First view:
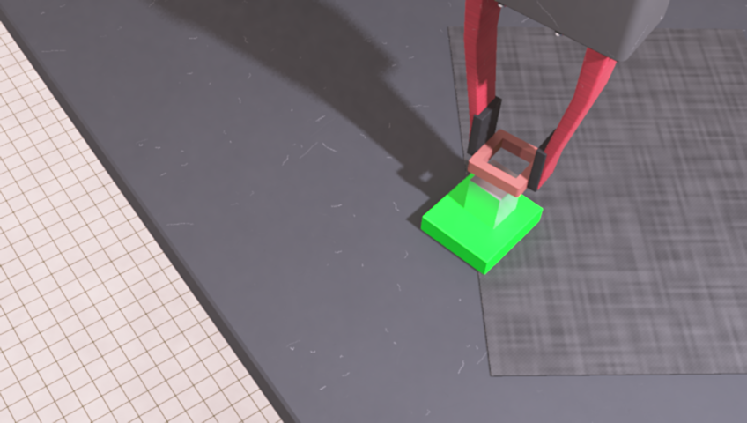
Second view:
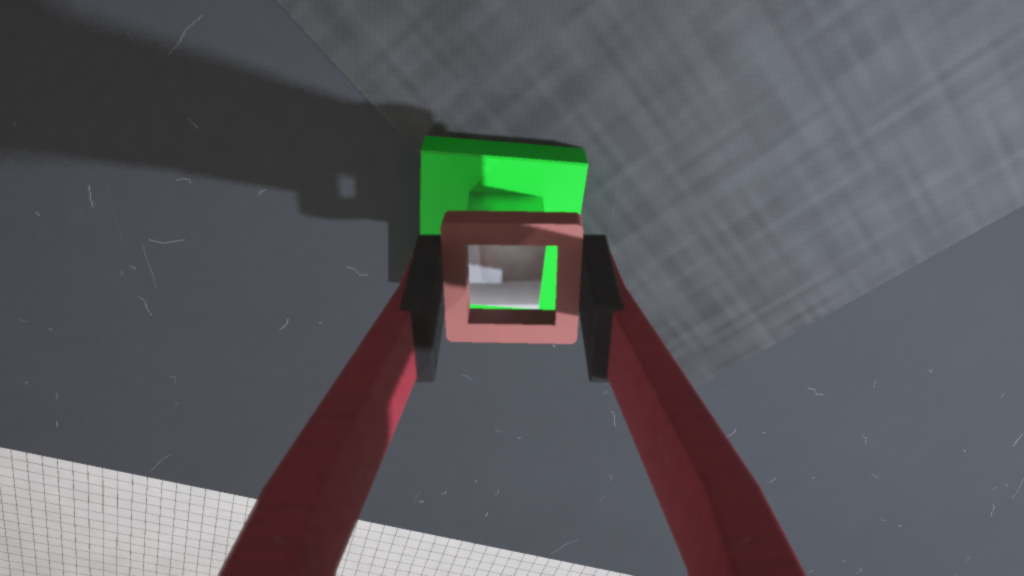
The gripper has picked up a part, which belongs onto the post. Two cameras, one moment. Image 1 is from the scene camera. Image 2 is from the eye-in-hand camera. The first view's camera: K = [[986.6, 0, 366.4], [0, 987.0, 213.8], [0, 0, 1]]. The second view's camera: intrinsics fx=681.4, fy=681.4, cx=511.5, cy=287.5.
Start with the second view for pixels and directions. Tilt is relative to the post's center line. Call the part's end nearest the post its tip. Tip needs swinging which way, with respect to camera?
Toward the camera.

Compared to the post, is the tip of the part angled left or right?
Right.

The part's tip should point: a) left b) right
a

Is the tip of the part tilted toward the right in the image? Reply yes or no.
yes

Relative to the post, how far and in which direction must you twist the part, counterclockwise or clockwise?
Twist it 5° clockwise.

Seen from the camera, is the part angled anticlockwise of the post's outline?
Yes

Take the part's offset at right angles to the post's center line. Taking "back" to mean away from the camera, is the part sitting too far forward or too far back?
too far forward

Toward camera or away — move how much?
5.7 mm away from the camera.

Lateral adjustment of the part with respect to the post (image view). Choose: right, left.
Left

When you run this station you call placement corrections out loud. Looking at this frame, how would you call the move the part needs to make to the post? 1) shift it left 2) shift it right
1
